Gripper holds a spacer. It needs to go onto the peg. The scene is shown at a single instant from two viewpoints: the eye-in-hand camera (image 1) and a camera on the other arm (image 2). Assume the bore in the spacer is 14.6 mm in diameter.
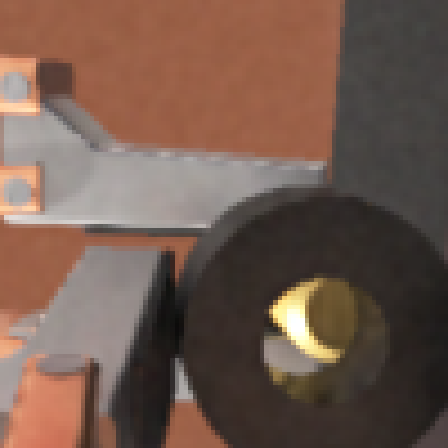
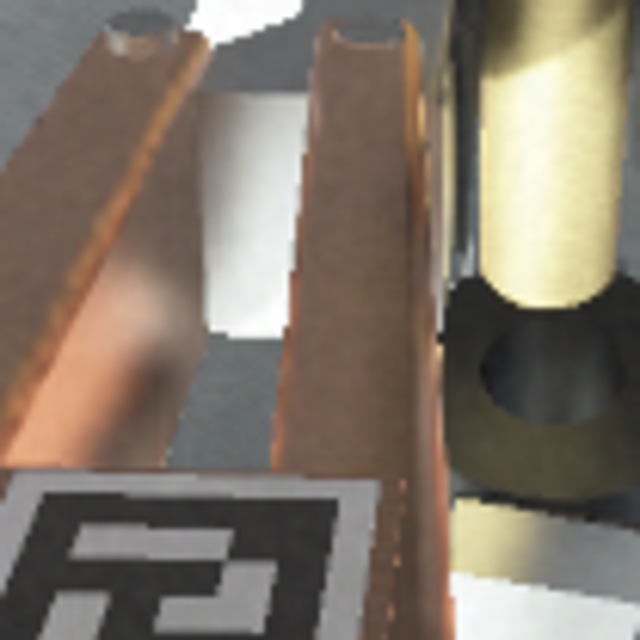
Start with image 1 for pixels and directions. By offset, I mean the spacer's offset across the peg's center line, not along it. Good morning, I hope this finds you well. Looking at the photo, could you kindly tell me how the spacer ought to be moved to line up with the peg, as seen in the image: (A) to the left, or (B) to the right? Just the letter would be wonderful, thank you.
B
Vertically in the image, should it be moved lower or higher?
Lower
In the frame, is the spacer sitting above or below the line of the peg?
Above
